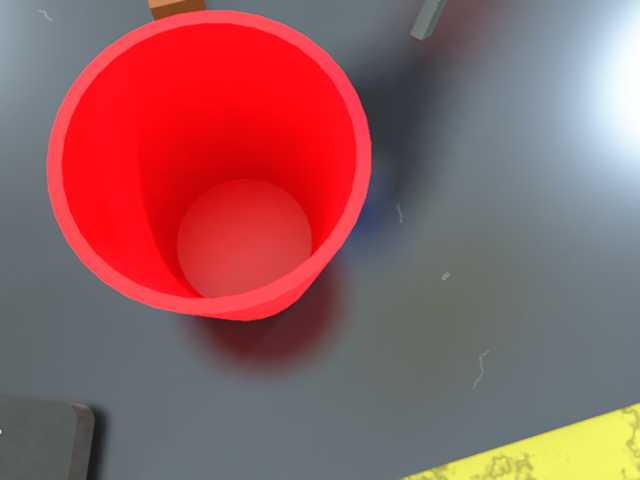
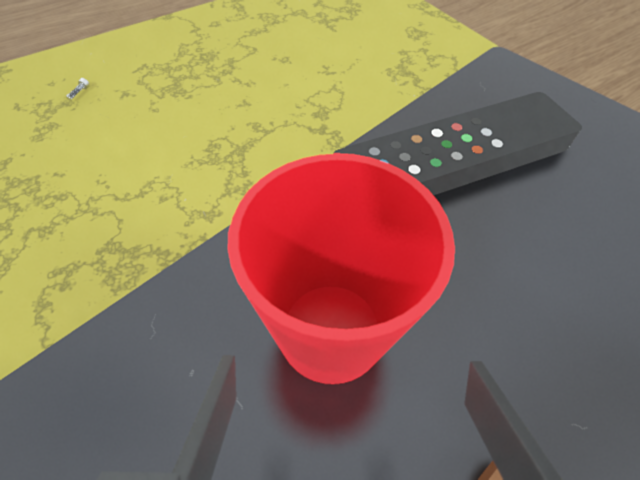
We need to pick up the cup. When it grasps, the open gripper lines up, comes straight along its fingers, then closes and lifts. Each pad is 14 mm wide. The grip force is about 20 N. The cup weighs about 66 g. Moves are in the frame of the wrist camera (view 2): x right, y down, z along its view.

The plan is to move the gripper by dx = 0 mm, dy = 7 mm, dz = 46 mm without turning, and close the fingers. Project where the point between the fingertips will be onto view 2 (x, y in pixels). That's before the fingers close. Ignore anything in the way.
[342, 356]

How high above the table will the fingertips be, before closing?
50 mm

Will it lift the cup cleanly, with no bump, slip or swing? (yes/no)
no

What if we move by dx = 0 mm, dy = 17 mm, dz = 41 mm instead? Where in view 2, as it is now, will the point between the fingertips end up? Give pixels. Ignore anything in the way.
[343, 387]
